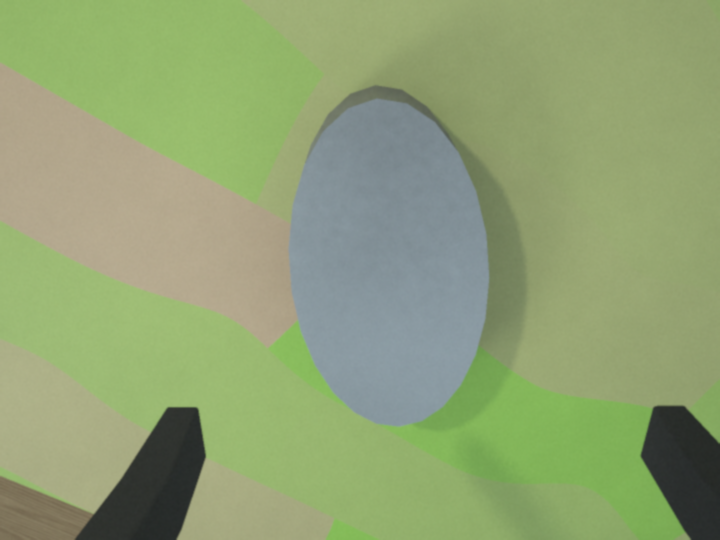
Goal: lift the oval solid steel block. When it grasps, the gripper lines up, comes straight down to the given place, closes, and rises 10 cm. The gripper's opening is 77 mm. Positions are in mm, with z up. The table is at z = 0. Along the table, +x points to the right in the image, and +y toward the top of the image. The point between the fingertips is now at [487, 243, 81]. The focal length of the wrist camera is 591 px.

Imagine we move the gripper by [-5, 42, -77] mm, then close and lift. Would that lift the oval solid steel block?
No
